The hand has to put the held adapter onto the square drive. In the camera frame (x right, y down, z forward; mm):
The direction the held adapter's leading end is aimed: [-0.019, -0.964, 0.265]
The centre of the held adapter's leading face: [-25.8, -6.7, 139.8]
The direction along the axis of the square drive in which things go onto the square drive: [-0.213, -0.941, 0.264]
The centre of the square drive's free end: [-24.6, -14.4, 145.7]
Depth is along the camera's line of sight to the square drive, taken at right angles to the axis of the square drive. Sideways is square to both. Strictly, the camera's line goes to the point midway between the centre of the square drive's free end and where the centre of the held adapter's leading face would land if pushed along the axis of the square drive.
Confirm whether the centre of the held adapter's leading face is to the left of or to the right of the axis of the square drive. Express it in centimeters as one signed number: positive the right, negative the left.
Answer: -0.3

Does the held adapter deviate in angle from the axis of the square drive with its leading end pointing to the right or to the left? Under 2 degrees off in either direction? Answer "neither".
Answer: Right

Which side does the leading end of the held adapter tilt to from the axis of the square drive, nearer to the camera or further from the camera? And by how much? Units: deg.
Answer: 2 degrees nearer

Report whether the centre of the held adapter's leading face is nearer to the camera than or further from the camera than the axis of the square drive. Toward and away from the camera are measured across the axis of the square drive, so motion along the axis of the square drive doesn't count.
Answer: Nearer
